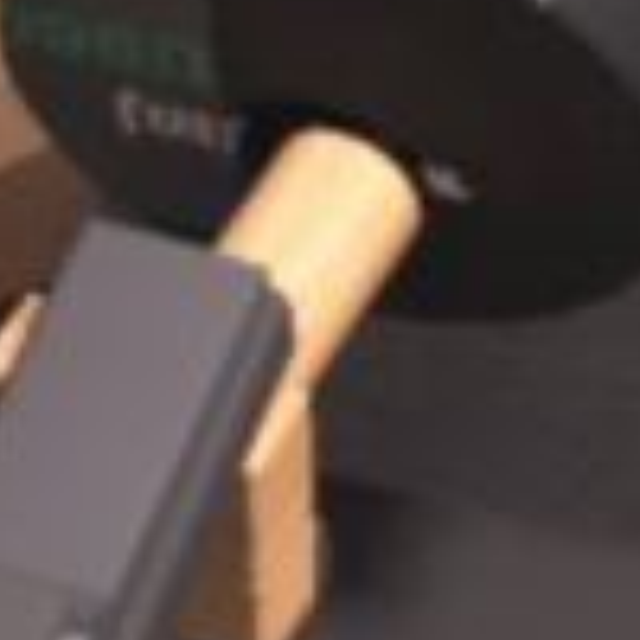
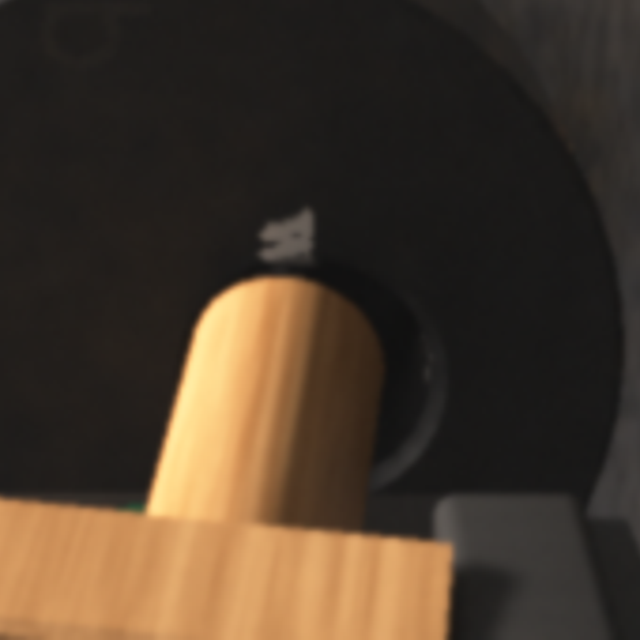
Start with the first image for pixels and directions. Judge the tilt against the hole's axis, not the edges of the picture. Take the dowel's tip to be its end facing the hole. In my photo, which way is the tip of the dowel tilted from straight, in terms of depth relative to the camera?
Away from the camera

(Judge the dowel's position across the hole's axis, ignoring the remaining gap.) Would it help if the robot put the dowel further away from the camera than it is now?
Yes

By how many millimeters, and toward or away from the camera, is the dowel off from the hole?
2.1 mm toward the camera.

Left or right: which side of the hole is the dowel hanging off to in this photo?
right

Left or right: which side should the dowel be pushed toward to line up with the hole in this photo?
left

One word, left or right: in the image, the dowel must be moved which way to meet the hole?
left

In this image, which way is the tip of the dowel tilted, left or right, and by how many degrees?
Right, 11 degrees

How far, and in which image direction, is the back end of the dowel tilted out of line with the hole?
11° to the left

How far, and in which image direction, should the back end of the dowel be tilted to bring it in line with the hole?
11° to the right
